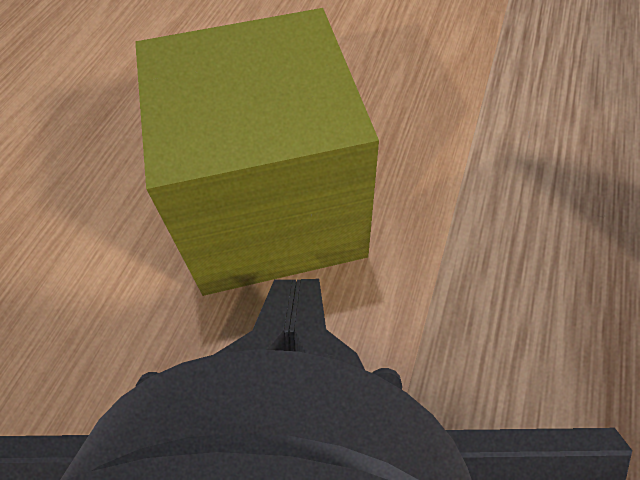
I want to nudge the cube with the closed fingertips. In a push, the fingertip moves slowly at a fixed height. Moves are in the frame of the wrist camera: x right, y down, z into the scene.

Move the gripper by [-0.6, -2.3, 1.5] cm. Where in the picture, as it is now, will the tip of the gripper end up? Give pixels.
[279, 232]

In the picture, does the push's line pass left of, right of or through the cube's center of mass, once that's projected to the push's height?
Through it

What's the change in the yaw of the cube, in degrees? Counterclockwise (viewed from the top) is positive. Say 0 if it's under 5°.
0

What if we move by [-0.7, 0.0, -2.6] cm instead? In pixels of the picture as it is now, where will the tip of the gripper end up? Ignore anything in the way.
[263, 331]
